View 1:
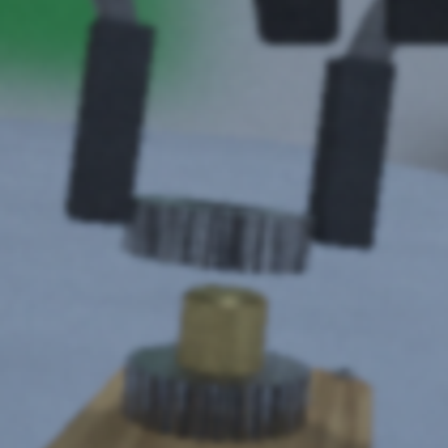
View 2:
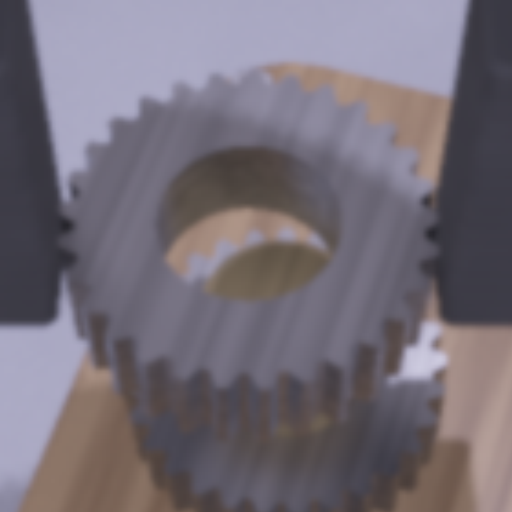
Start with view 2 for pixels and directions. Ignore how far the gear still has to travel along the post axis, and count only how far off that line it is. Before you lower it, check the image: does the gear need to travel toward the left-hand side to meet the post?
No
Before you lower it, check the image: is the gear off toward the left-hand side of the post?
Yes
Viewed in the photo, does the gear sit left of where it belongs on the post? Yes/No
Yes
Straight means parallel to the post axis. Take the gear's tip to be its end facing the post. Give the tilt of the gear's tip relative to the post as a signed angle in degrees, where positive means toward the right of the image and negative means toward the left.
-2.4°
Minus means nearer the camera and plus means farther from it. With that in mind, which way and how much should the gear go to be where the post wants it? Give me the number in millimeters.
+0.8 mm
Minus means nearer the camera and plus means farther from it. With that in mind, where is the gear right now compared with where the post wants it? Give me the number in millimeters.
-0.8 mm
